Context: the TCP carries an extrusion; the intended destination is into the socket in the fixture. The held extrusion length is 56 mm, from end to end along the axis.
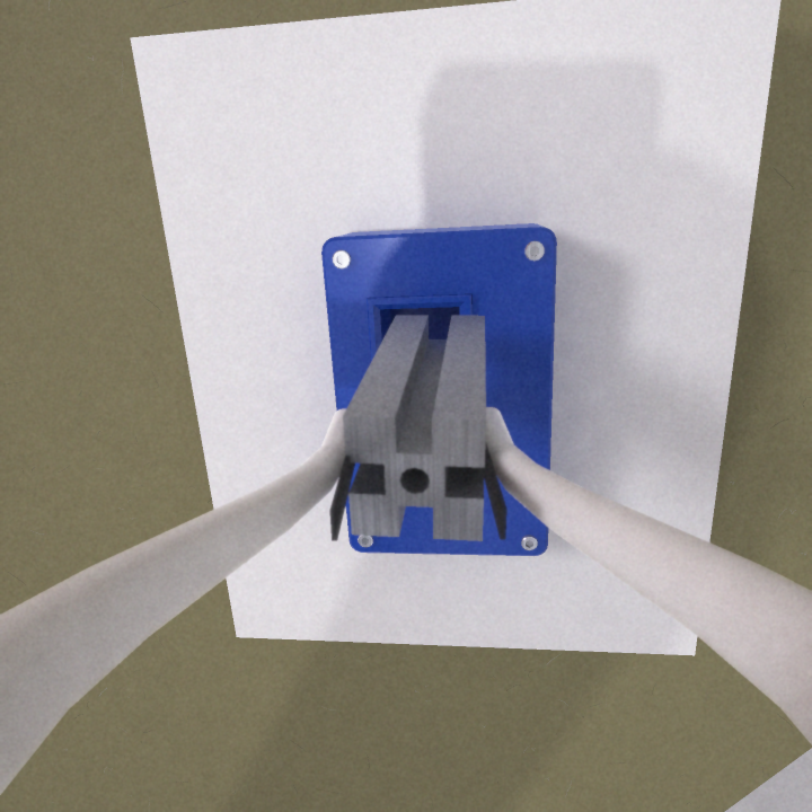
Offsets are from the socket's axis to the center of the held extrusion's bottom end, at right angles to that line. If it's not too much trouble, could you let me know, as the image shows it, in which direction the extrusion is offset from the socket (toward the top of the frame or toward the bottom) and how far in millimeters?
Toward the top of the frame, 2 mm
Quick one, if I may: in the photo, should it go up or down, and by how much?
Down, 2 mm
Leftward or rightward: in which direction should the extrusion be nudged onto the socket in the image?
Leftward
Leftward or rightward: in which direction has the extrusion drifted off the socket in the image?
Rightward
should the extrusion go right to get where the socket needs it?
no
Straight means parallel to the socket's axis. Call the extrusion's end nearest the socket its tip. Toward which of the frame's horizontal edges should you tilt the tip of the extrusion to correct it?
Toward the bottom edge
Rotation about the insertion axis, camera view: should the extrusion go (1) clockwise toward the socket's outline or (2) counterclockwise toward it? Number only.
2
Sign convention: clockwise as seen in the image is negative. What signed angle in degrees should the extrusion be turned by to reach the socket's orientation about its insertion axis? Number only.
2
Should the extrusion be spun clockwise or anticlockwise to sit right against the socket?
anticlockwise
